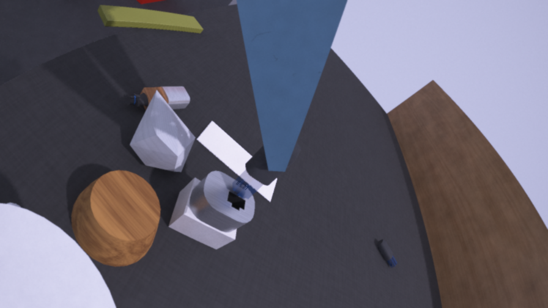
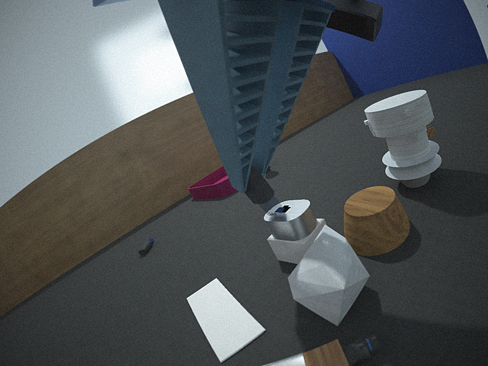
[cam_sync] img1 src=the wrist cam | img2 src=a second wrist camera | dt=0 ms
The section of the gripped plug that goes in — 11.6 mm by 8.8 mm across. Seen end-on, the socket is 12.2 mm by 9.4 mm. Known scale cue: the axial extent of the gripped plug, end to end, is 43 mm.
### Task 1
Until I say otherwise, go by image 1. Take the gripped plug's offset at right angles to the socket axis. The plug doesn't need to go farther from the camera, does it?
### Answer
No, it doesn't.
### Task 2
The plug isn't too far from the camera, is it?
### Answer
Yes, it is.
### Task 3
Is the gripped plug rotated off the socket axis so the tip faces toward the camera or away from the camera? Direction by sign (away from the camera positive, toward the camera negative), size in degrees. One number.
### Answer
-13
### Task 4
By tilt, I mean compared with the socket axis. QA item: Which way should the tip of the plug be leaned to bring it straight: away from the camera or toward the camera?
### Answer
The tip should be leaned 13° away from the camera.
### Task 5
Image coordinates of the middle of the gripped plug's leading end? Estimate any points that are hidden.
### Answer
(239, 191)
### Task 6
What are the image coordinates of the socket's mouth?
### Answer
(236, 200)
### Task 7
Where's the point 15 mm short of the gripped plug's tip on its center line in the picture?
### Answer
(256, 174)
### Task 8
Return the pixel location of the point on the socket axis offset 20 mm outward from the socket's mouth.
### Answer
(259, 184)
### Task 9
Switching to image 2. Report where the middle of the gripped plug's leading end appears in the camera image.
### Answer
(276, 212)
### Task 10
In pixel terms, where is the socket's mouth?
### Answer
(282, 209)
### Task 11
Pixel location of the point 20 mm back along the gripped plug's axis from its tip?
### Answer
(259, 192)
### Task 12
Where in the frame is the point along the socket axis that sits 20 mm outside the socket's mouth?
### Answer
(271, 185)
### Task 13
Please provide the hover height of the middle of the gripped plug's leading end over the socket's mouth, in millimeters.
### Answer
1.9
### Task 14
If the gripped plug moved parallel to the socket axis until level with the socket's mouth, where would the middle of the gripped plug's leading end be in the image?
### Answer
(277, 214)
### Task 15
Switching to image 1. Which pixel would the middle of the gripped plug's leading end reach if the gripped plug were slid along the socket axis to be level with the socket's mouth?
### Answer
(238, 192)
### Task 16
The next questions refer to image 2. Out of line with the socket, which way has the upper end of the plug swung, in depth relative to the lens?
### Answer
Toward the lens
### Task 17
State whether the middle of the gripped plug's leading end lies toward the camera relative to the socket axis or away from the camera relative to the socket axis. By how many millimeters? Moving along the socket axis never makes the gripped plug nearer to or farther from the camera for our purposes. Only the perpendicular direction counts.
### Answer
3.8 mm toward
